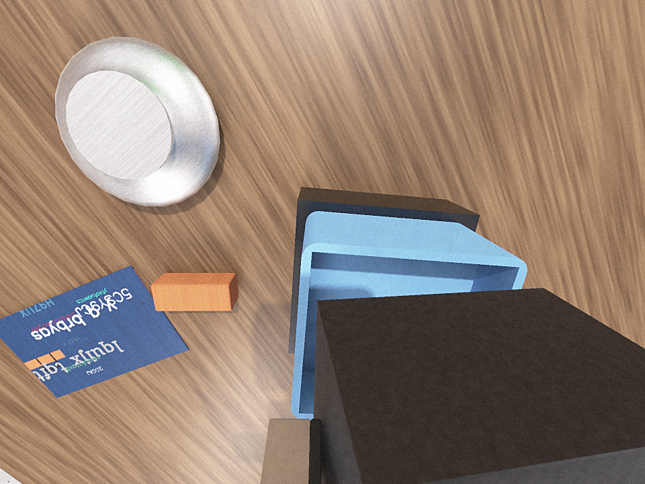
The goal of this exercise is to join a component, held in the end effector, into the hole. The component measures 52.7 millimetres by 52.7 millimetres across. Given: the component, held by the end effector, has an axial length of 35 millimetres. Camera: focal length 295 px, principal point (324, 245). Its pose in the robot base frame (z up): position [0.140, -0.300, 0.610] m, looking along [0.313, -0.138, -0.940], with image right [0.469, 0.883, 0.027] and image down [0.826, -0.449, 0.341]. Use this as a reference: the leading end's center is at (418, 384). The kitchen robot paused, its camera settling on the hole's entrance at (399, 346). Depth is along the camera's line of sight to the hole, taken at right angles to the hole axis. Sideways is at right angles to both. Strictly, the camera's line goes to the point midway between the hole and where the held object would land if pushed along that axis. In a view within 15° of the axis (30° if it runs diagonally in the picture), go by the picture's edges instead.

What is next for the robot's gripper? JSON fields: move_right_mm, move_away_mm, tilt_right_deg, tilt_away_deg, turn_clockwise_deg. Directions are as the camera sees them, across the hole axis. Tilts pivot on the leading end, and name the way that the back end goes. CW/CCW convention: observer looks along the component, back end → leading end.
{"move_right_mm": -1.0, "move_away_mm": -1.3, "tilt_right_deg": -6, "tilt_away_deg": -5, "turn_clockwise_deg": 3}
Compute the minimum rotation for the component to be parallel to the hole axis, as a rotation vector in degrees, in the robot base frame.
[6, -5, 0]
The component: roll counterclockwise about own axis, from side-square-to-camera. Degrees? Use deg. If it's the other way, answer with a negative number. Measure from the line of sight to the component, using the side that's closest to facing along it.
-30.1
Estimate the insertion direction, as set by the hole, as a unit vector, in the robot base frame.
[0.00, 0.00, -1.00]
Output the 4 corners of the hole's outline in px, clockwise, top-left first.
(311, 251), (519, 267), (466, 420), (298, 413)
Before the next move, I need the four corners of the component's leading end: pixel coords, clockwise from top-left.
(316, 299), (542, 287), (487, 442), (311, 468)
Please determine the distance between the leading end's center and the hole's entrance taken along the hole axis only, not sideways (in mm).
13.3 mm
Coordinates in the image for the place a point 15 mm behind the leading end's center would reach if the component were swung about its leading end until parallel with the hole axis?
(442, 442)
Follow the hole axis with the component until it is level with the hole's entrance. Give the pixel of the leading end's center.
(403, 349)
